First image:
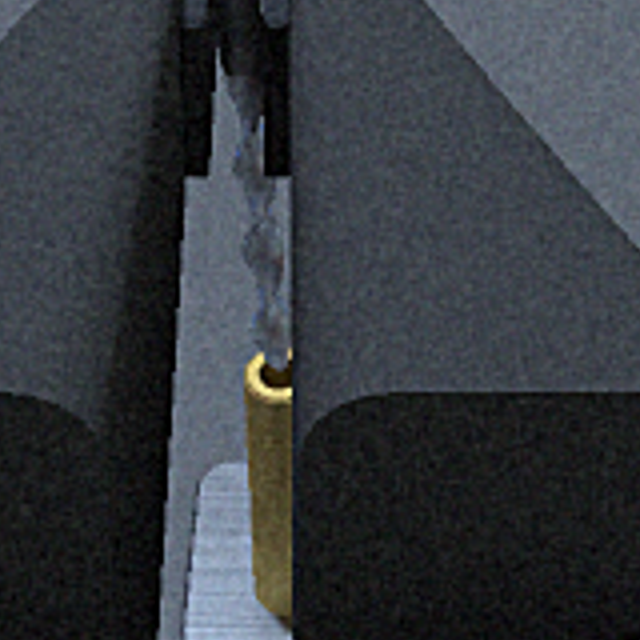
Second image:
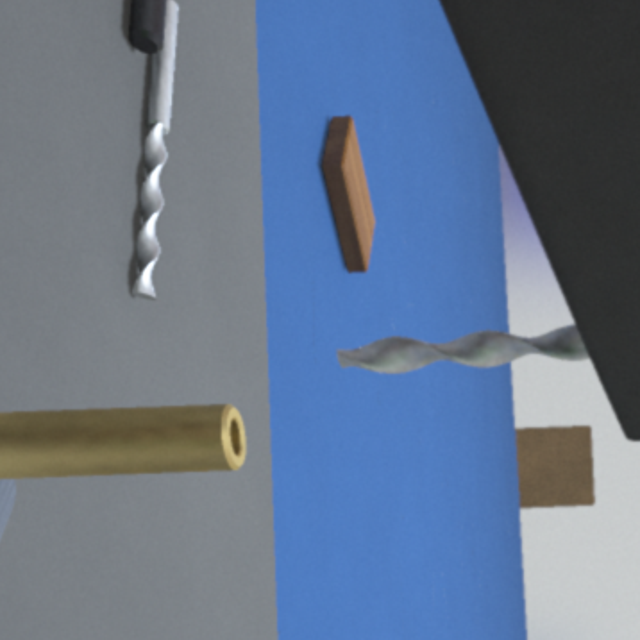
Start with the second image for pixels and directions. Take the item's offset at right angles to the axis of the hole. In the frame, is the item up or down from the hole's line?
It's up from the line in the frame.
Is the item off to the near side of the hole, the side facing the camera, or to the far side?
near
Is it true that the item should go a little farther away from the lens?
Yes
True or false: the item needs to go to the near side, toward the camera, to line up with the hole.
False
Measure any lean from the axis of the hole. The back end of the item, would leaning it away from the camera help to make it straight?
No
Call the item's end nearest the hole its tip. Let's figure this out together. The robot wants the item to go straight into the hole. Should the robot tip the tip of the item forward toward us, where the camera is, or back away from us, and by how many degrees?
Back away from us, 2 degrees.
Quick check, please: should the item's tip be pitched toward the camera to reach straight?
No
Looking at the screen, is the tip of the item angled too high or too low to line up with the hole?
Too low
